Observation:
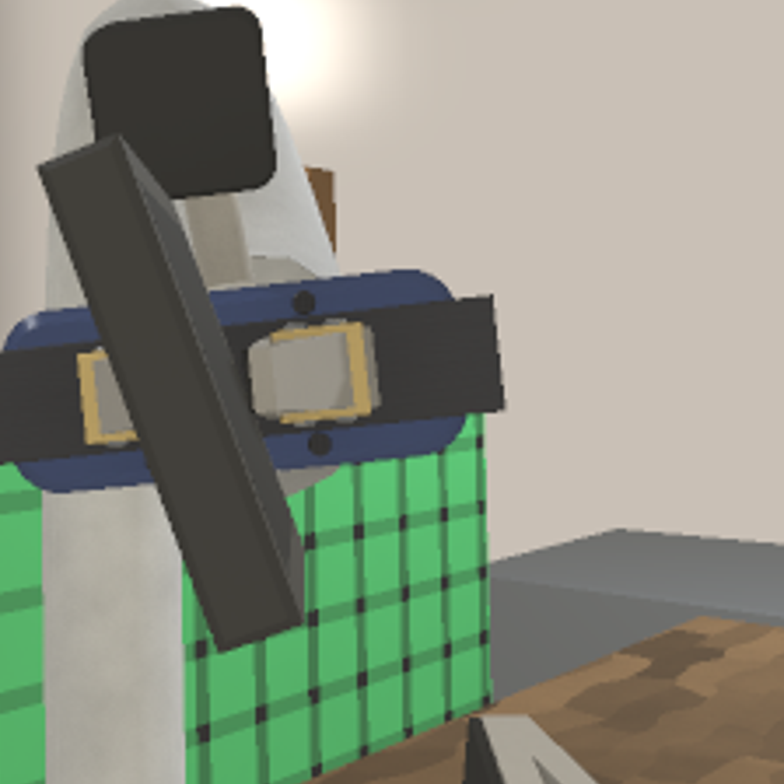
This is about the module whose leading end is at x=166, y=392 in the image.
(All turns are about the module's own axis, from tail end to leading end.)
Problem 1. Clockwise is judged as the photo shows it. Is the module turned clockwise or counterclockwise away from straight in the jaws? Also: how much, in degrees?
Counterclockwise, 14°
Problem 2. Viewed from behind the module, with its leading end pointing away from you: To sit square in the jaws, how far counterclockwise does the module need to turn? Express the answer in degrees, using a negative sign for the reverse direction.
14
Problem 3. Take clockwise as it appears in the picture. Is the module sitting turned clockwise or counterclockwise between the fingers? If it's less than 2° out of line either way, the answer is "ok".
Counterclockwise
